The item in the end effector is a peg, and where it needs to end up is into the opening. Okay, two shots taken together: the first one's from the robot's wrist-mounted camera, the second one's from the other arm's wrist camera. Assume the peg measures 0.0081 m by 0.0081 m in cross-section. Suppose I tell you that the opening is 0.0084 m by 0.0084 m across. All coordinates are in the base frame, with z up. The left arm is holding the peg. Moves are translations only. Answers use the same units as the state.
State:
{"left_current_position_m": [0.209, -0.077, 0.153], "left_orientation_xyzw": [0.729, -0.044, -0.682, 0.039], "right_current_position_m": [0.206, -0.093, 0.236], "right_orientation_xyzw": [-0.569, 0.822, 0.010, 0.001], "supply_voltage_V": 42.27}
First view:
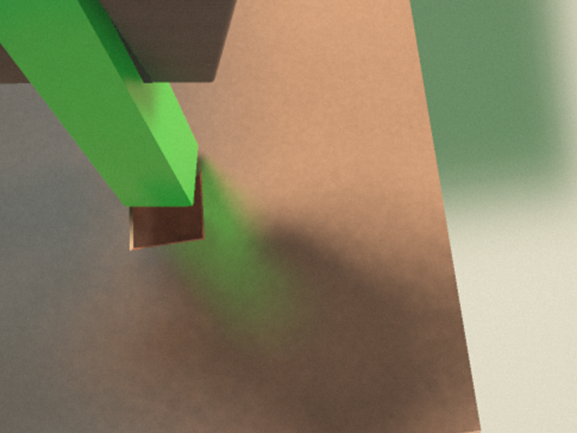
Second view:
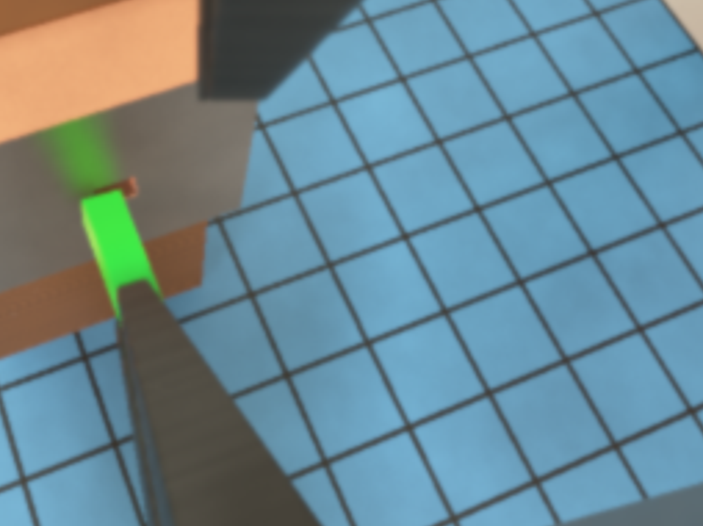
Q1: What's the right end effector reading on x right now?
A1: 0.206
